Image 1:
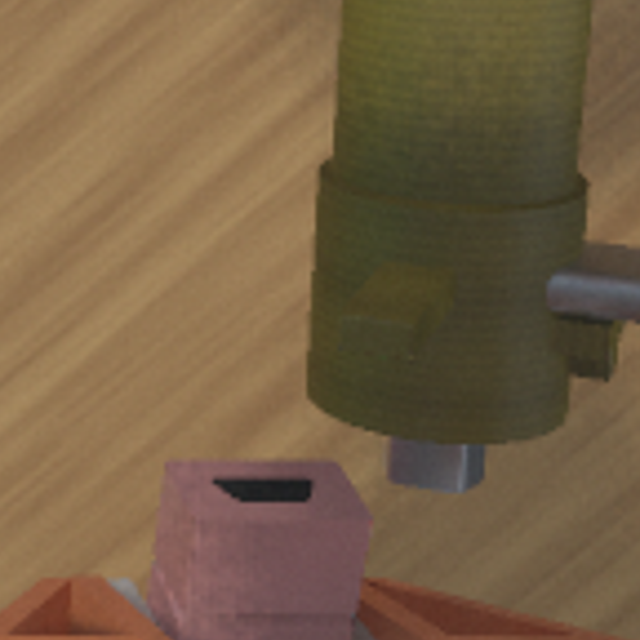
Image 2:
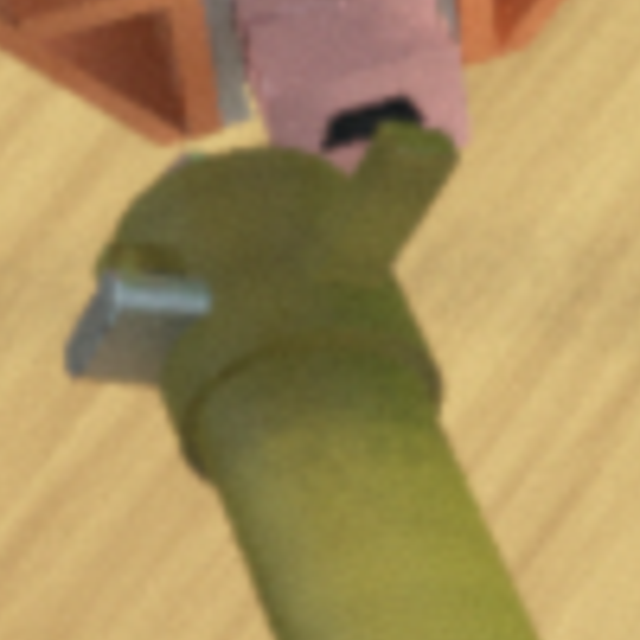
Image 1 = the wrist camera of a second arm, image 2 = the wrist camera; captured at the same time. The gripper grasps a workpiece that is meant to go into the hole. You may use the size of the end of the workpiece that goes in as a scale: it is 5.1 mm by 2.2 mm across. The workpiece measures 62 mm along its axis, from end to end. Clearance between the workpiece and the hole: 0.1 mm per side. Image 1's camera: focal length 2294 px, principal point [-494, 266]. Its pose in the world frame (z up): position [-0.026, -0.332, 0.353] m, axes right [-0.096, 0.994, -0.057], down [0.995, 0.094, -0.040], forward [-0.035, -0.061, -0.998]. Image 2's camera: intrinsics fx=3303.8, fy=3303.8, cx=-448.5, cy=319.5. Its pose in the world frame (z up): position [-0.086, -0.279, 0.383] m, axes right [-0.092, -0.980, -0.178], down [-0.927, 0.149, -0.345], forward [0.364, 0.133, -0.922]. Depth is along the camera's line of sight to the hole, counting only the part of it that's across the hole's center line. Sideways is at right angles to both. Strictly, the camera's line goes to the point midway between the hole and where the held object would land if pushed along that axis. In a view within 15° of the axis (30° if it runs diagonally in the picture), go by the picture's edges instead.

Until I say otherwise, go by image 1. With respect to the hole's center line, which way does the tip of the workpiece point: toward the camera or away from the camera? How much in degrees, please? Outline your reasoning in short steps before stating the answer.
If it were straight, the workpiece would be seen about 62° from end-on
It's seen about 66° from end-on
Its rear end leans 66 - 62 = 4° away from the camera, so its tip points toward the camera
So: Toward, 4°

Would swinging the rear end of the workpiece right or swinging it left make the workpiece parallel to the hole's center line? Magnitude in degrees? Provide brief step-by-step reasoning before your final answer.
Tip at [427, 481]
20 mm back along its center line: [456, 110]
If it were straight, that would be at [494, 122]
The difference has a component of 39.6 px left
At about 22.11 px/mm, that's 39.6 / 22.11 = 1.8 mm
Its rear end leans asin(1.8 / 20) = 5° that way, so its tip points right
So: Right, 5°

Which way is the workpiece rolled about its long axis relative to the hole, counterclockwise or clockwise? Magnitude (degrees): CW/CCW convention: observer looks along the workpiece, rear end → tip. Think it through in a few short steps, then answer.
Across its tip, its midline runs from [378, 472] to [477, 490]
Matched to the hole, that would run from [380, 483] to [475, 478]
So it's rolled about 33° clockwise
So: Clockwise, 33°

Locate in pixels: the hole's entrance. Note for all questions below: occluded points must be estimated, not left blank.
[267, 489]

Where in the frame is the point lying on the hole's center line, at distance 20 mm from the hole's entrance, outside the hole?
[321, 133]

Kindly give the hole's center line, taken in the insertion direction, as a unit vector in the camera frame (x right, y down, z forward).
[0.01, 0.91, 0.42]

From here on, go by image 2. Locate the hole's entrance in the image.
[371, 121]

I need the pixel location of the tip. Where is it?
[208, 168]

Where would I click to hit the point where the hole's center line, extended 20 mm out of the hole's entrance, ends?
[484, 398]

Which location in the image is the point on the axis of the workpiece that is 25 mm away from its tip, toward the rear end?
[370, 557]

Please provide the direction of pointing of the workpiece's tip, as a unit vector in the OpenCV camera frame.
[-0.15, -0.71, 0.69]

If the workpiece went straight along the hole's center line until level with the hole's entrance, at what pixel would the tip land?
[205, 159]

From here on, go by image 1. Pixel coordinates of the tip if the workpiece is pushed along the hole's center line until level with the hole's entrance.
[425, 492]
